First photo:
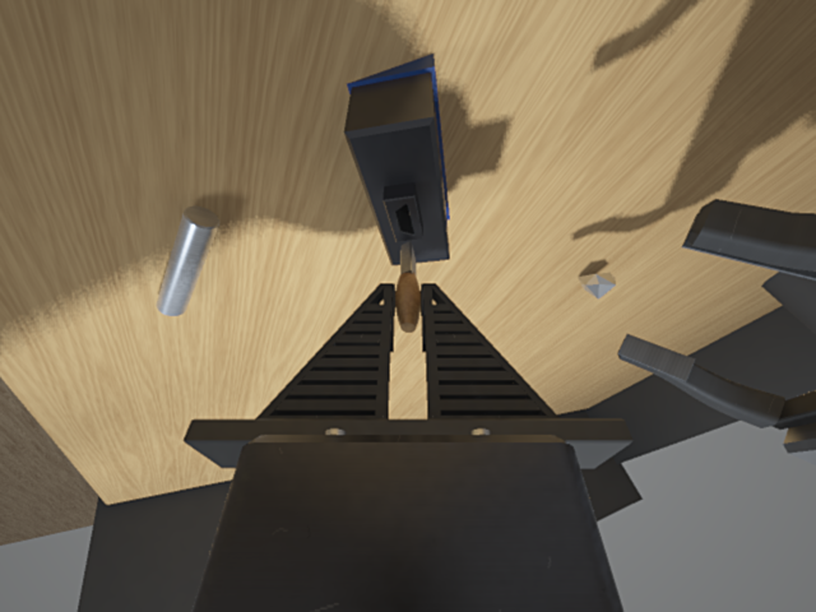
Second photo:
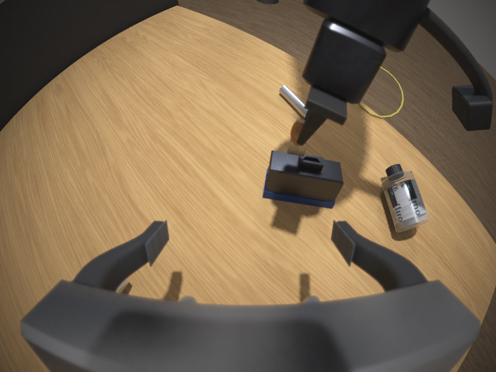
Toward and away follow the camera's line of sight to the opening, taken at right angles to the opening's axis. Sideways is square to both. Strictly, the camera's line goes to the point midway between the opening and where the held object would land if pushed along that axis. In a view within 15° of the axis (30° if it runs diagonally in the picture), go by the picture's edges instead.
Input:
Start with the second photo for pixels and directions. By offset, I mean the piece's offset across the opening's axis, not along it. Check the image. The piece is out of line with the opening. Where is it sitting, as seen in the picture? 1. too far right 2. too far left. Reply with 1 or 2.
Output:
2
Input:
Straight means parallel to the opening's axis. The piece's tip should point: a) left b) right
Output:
a
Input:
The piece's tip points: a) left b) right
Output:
b
